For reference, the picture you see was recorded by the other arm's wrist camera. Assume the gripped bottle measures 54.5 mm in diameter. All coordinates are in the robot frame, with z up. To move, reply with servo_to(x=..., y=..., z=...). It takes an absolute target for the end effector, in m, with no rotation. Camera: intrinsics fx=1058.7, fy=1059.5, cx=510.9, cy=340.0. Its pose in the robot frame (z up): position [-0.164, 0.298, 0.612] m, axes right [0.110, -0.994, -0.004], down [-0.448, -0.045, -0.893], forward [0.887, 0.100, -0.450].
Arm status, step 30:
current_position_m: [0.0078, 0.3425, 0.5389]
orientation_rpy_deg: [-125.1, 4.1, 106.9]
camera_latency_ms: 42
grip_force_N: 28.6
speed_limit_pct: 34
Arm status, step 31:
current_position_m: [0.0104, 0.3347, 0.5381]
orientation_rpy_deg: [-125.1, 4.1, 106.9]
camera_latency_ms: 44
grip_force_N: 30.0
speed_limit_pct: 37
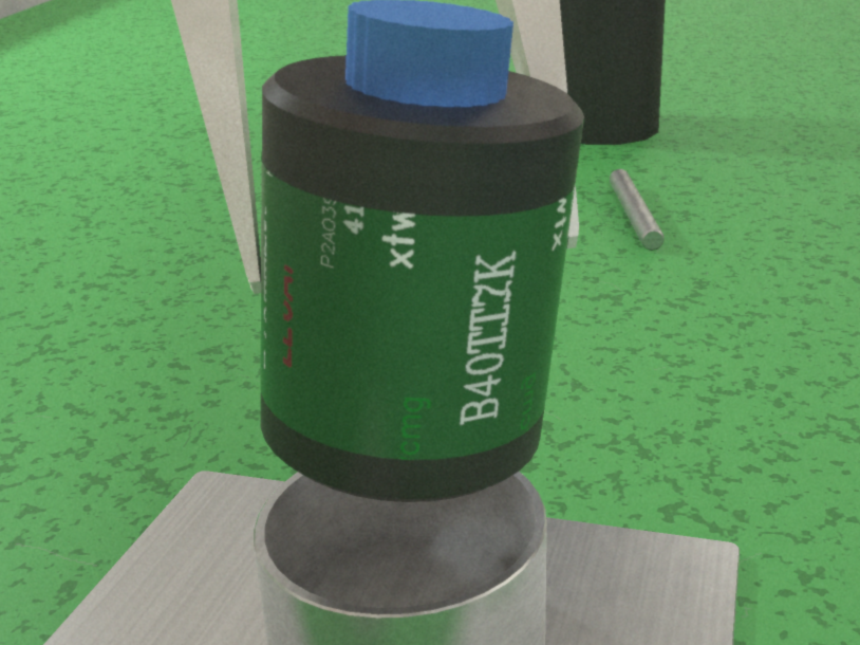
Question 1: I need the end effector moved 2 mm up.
servo_to(x=0.0104, y=0.3347, z=0.5401)
